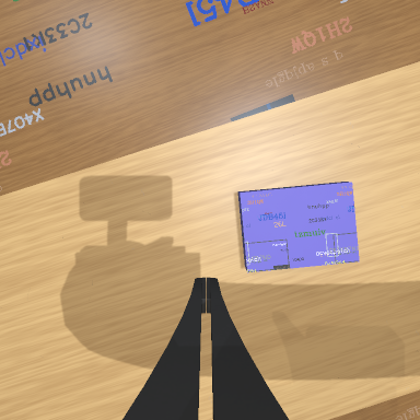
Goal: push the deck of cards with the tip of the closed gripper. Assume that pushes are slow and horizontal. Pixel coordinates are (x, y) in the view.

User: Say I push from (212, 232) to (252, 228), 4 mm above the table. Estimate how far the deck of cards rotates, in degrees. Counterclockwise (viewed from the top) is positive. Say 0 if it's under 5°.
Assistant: 0
